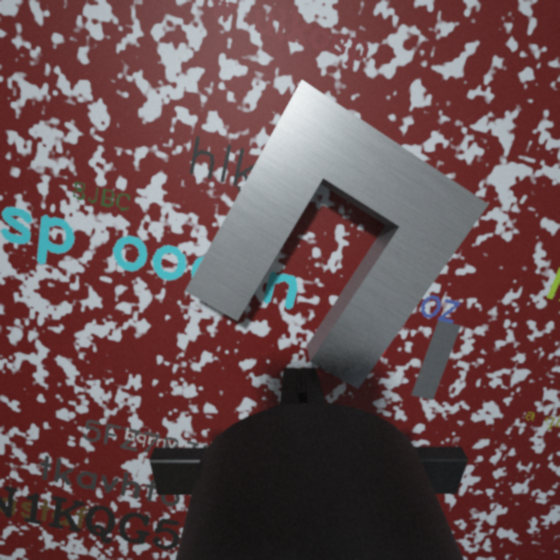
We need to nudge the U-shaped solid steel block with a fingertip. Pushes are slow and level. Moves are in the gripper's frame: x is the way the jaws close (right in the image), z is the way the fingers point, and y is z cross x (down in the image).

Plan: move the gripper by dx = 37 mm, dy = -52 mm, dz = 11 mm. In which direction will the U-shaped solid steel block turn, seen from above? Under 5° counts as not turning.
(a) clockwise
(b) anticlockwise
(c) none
b

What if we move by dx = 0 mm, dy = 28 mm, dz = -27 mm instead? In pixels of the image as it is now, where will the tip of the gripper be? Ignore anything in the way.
[301, 462]

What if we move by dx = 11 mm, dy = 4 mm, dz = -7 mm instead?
[322, 391]
